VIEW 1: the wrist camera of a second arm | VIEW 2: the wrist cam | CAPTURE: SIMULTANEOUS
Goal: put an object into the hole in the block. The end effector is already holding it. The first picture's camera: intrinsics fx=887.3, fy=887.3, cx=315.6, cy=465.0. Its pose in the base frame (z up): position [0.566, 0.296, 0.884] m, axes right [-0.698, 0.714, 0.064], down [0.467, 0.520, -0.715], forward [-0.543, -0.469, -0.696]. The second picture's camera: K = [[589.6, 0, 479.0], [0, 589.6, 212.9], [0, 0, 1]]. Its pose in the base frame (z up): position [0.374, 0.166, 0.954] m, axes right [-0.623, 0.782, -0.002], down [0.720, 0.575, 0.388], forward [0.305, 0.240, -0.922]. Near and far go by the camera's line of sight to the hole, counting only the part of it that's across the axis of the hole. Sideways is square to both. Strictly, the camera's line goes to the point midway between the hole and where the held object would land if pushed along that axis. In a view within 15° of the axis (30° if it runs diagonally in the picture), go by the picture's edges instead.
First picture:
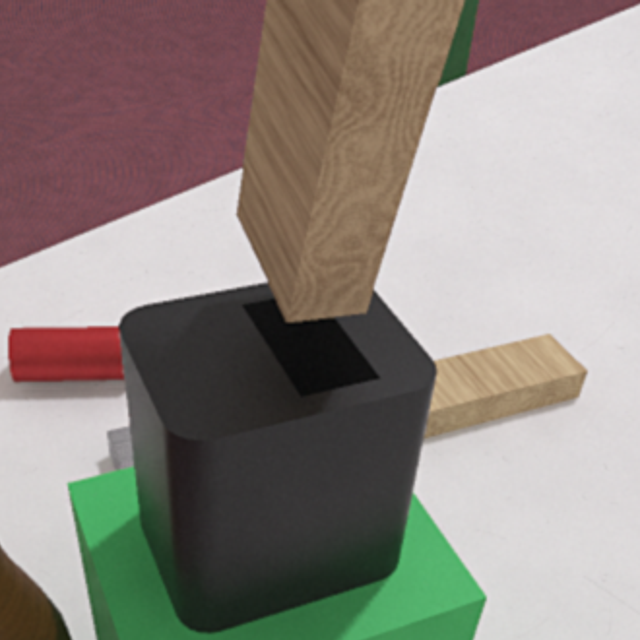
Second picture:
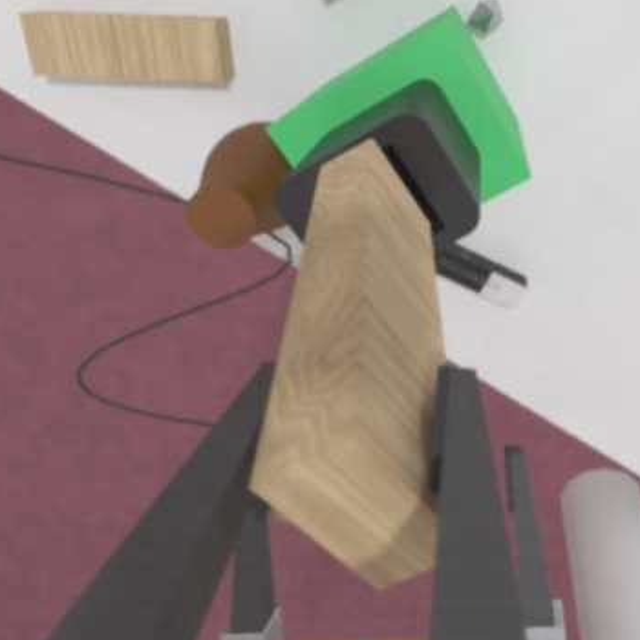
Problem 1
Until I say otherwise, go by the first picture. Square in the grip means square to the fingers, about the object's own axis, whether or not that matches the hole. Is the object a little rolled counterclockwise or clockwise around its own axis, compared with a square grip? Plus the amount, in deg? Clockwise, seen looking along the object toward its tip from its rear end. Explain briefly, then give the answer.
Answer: Across its tip, its midline runs from (260, 265) to (336, 258)
Square in the fingers, that would run from (258, 252) to (339, 272)
So it's rolled about 29° counterclockwise
So: counterclockwise, 29°
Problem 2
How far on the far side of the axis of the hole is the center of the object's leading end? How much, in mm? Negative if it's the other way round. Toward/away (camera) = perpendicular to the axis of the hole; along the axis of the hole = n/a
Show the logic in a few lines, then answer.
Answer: The first picture: tip at (299, 262), hole at (308, 340)
The second picture: tip at (377, 196), hole at (396, 199)
Let g be the gap along the axis, d the offset away from the first picture's camera, and s the offset to the right in the first picture
s ≈ -3.1 mm
In the first picture it looks 16.3 mm out along the axis: 0.81 g + 0.59 d + 0.01 s = 16.3
In the second picture it looks 0.9 mm out along the axis: 0.39 g - 0.83 d - 0.4 s = 0.9
Solving: g = 14.8 mm, d = 7.4 mm
So: +7.4
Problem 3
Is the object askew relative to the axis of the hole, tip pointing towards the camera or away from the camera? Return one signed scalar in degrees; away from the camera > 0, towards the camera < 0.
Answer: +7
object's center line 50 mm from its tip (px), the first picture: (350, 31)
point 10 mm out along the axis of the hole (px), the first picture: (311, 301)
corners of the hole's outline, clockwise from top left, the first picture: (241, 304), (314, 290), (381, 378), (301, 397)
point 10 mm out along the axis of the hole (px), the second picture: (392, 211)
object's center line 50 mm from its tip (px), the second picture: (374, 294)
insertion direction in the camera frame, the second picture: [0.00, -0.39, 0.92]
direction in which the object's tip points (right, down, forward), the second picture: [-0.14, -0.49, 0.86]
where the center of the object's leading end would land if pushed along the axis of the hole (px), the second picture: (384, 179)
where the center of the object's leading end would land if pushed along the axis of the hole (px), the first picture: (295, 319)
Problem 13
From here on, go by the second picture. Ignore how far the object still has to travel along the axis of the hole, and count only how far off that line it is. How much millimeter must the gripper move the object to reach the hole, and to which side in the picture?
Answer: 6.1 mm to the right
